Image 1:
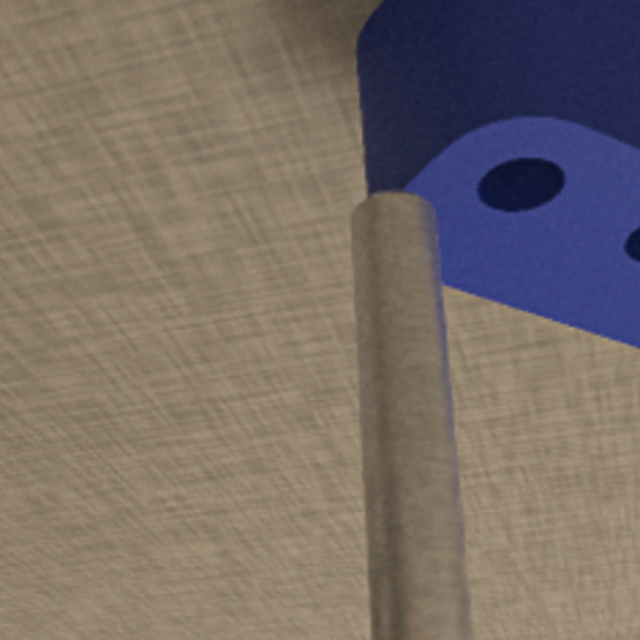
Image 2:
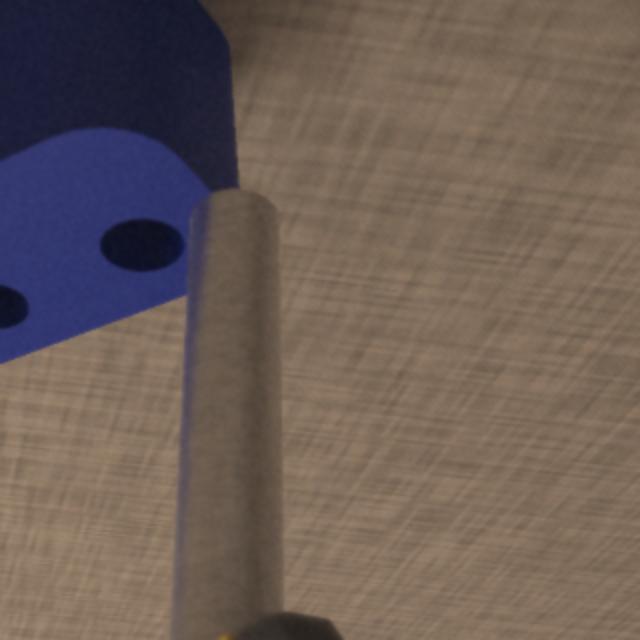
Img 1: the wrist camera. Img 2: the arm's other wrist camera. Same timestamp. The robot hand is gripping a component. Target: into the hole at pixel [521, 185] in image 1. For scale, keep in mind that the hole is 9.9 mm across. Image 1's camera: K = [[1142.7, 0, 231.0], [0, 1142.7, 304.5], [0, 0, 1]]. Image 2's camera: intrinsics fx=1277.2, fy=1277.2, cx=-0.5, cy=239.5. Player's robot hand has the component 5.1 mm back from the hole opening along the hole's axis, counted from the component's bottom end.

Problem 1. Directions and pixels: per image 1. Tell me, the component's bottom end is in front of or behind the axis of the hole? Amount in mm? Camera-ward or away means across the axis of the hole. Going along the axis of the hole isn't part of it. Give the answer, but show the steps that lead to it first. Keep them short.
Image 1: tip at (391,207), hole at (521,185)
Image 2: tip at (235,211), hole at (142,246)
Let g be the gap along the axis, d the offset away from image 1's camera, and s the offset to the right in image 1
s ≈ -14.3 mm
In image 1 it looks -0.3 mm out along the axis: 0.79 g + 0.61 d + 0.04 s = -0.3
In image 2 it looks 9.8 mm across the axis (right is positive): -0.96 d - 0.27 s = 9.8
Solving: g = 5.1 mm, d = -6.2 mm
So: In front, 6.2 mm

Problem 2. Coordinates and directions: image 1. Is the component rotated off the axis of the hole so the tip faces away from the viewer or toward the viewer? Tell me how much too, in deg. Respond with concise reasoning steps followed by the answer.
Tip at (391,207)
30 mm back along its center line: (410,466)
If it were straight, that would be at (414,456)
The difference has a component of 10.2 px away from the viewer
At about 4.48 px/mm, that's 10.2 / 4.48 = 2.3 mm
Its back end leans asin(2.3 / 30) = 4° that way, so its tip points toward the viewer
So: Toward, 4°

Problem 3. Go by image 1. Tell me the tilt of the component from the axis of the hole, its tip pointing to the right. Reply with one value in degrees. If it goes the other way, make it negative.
1
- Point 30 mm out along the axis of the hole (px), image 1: (561,421)
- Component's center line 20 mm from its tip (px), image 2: (232,363)
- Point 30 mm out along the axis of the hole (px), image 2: (143,475)
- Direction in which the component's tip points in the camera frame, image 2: [0.14, -0.75, 0.65]
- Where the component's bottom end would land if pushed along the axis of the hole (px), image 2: (232,175)
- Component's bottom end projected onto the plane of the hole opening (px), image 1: (388,171)

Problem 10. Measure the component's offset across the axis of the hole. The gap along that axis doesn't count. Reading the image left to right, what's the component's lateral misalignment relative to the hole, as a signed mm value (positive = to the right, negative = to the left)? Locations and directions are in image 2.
+10.4 mm

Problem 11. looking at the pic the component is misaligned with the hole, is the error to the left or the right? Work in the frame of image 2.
to the right

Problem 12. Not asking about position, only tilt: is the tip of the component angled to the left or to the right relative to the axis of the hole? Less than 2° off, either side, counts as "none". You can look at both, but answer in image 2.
Right

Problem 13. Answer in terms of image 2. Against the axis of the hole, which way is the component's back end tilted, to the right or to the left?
Left
